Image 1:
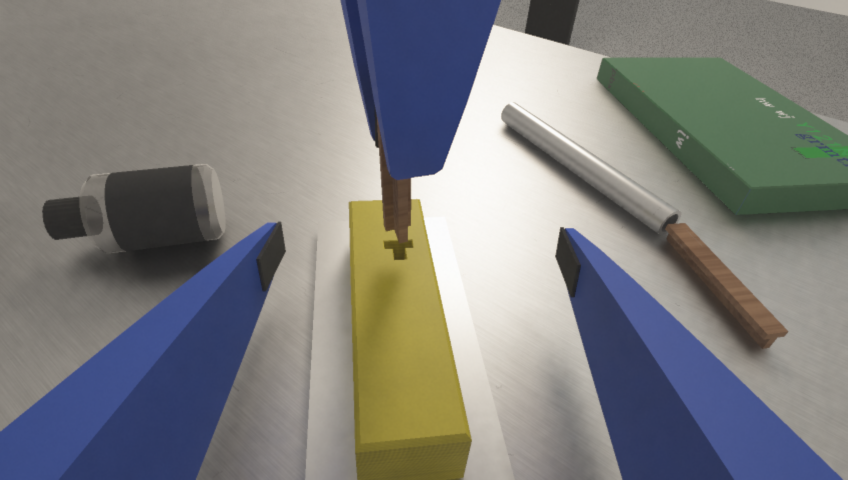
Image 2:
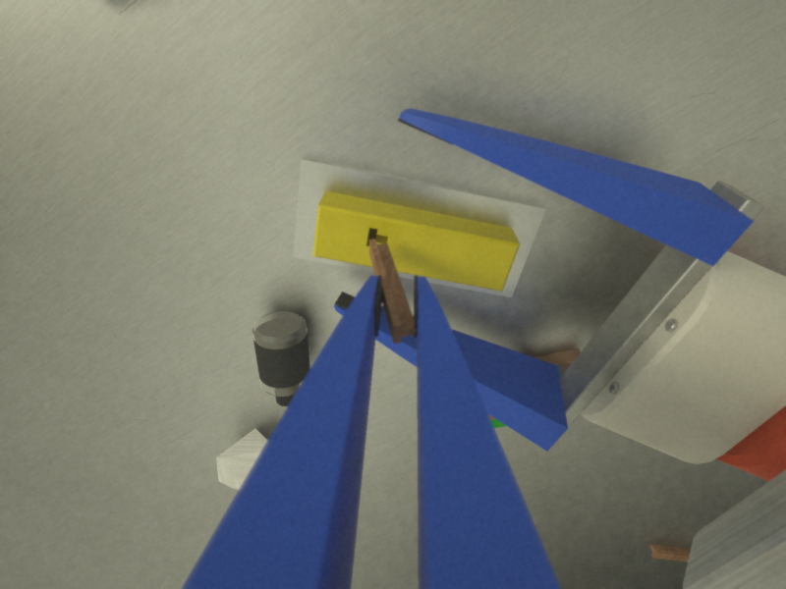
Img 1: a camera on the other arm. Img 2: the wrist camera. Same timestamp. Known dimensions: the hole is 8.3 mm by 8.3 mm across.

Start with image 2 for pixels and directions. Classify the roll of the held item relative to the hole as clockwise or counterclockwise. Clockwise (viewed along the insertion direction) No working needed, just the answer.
counterclockwise
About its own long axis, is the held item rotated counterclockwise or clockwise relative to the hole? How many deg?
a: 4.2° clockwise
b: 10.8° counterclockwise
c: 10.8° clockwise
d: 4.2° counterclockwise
b
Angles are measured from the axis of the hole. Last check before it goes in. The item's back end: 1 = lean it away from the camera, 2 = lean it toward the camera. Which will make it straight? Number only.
2
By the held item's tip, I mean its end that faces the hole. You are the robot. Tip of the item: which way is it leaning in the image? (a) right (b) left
b
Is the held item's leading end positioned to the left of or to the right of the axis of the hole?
right
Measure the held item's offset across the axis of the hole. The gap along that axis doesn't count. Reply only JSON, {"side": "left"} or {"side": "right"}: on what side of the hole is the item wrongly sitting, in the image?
{"side": "right"}
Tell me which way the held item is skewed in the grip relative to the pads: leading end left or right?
left
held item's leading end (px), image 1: (399, 232)
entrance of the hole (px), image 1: (399, 249)
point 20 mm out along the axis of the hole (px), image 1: (400, 192)
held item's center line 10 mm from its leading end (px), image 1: (399, 209)
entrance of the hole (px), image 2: (377, 239)
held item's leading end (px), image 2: (378, 246)
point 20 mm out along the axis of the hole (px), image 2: (374, 261)
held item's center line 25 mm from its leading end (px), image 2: (389, 282)
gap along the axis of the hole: 7.1 mm
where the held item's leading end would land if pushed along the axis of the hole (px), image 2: (379, 239)
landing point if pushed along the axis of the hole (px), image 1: (399, 251)
